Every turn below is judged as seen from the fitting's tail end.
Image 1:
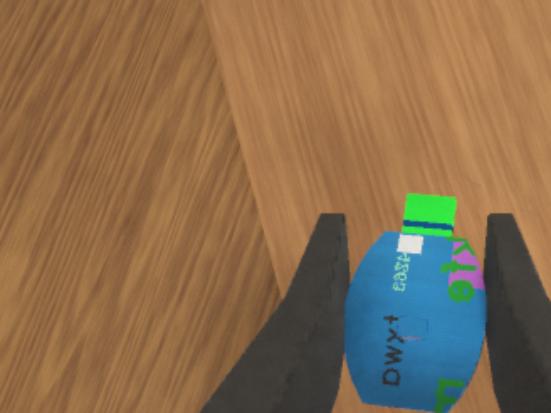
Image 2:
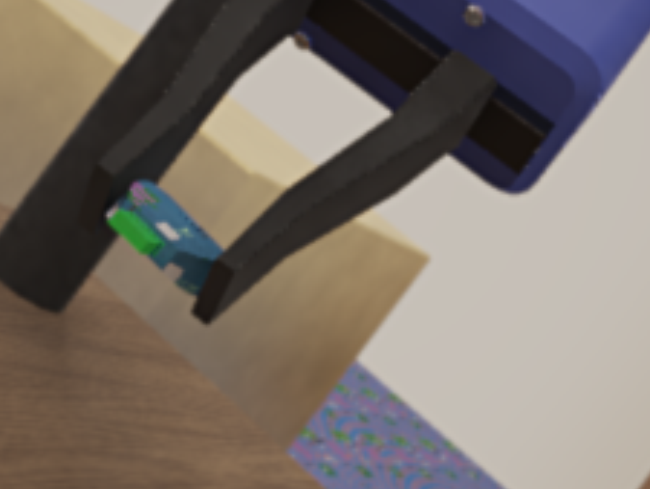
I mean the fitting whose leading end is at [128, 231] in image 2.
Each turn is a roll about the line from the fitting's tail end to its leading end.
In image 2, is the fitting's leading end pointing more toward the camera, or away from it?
Toward
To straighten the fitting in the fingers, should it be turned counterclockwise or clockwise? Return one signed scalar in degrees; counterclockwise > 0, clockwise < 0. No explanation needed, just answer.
-5.4
